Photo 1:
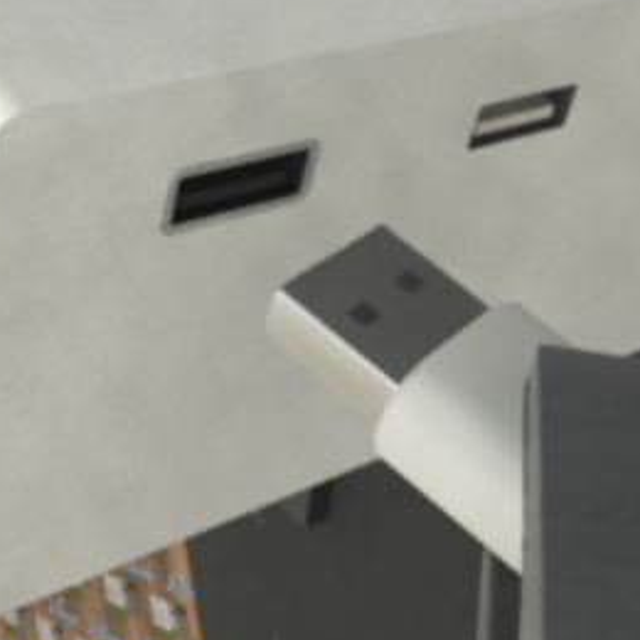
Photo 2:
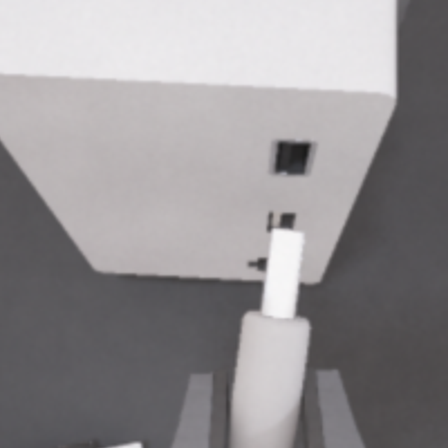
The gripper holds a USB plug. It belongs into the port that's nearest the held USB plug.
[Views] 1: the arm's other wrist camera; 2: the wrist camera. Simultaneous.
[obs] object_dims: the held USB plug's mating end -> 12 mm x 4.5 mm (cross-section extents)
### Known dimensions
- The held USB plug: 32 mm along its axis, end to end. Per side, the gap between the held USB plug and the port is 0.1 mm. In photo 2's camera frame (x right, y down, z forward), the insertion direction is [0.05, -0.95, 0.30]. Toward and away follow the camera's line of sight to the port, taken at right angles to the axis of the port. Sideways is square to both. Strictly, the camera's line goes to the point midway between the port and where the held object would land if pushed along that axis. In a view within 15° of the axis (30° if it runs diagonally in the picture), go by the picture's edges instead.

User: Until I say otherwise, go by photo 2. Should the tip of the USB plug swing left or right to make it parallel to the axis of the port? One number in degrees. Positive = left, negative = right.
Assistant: 6

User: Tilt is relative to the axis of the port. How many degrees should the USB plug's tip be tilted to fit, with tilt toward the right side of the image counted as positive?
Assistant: -6°

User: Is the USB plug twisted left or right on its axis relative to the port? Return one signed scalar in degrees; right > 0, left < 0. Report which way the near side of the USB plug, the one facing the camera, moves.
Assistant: -2

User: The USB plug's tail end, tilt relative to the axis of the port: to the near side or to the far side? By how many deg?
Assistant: 14 degrees to the far side

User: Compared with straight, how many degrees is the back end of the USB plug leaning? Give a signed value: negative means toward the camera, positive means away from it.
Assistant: +14°
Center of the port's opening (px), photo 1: x=241, y=186
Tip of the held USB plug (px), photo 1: x=323, y=273
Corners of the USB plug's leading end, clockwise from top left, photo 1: x=274, y=287, x=381, y=220, x=367, y=260, x=261, y=329
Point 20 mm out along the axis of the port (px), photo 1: x=390, y=345
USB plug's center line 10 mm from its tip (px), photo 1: x=423, y=354
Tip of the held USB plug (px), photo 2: x=289, y=232
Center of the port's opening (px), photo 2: x=291, y=158
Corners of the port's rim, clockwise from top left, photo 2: x=277, y=140, x=311, y=142, x=304, y=175, x=273, y=173
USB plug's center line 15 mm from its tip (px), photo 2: x=274, y=337
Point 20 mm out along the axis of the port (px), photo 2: x=286, y=291
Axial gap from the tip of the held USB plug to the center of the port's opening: 11 mm
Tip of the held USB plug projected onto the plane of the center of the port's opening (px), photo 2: x=291, y=158
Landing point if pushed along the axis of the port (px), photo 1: x=242, y=186

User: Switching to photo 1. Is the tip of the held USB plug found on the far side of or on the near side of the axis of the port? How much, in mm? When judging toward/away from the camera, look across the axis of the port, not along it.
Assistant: 0 mm
